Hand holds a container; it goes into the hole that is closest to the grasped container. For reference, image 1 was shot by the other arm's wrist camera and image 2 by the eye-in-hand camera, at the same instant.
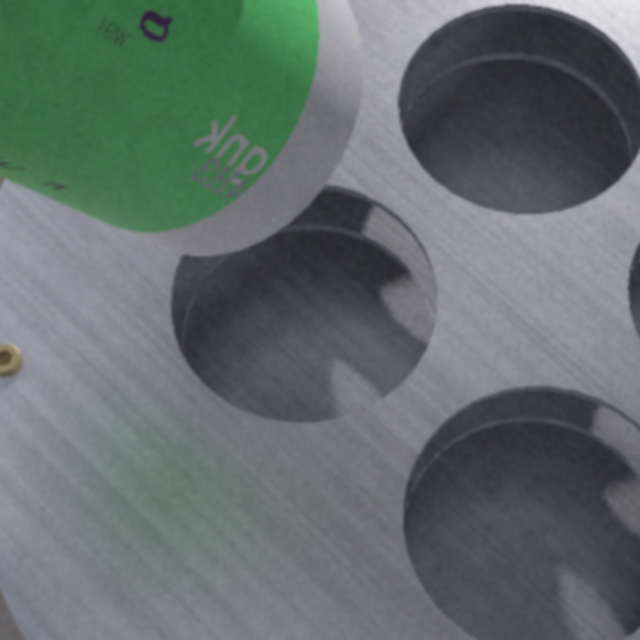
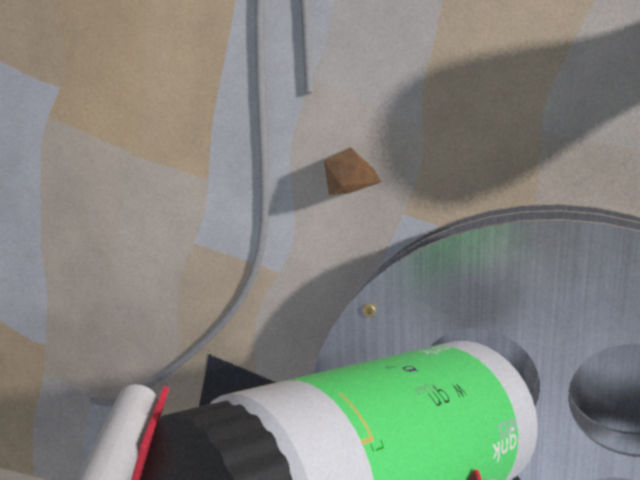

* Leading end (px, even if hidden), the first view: [232, 107]
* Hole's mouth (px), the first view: [304, 298]
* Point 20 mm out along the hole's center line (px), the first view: [297, 239]
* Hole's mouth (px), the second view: [477, 381]
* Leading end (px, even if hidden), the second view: [472, 409]
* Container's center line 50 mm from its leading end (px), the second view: [368, 452]
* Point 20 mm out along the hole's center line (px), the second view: [473, 409]
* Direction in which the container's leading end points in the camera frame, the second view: [0.72, -0.01, 0.69]
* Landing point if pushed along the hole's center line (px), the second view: [481, 353]
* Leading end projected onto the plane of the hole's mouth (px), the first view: [258, 248]

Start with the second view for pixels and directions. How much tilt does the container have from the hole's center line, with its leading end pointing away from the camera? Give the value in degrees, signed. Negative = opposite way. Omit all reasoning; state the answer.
10

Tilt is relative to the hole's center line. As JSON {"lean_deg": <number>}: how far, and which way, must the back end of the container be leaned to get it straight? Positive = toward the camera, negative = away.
{"lean_deg": -10}

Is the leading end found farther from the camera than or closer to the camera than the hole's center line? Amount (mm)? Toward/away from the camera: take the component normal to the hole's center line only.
Closer, 12.6 mm

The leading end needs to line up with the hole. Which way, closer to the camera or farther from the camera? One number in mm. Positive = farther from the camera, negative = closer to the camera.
12.6

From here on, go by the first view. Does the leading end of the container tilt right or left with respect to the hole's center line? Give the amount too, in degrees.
Right, 29°

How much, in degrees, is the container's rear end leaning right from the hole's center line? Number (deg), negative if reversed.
-29
